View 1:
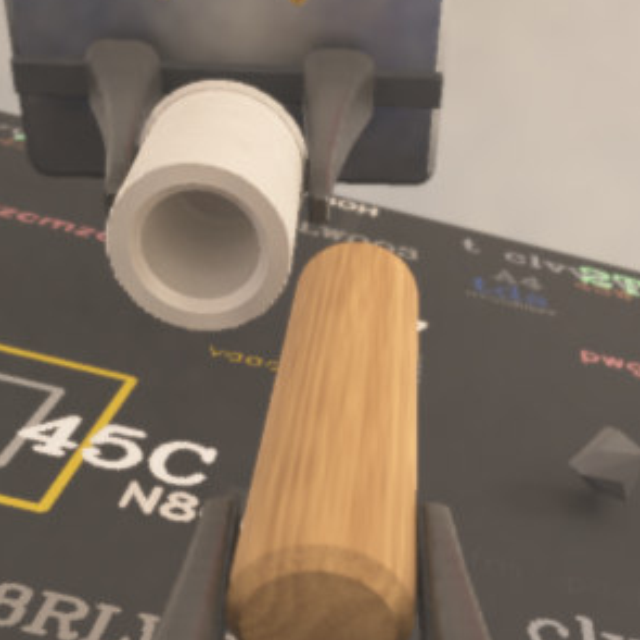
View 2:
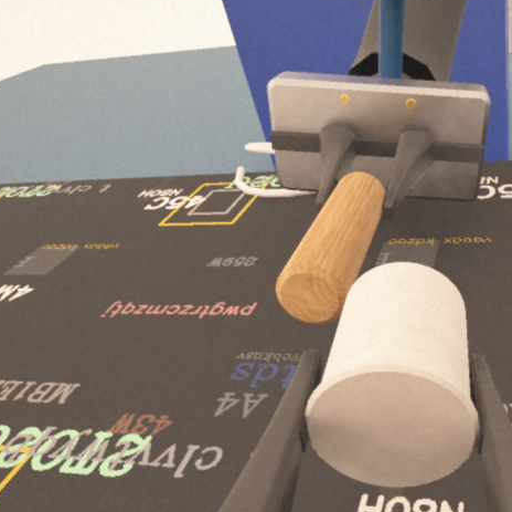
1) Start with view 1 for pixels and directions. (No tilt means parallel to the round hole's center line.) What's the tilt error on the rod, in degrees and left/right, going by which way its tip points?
3° right
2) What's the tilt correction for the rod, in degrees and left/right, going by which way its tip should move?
3° left
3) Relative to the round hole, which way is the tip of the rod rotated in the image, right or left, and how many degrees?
Right, 3 degrees
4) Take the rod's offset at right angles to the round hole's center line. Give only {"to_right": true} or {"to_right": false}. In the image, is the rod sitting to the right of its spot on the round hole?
{"to_right": true}
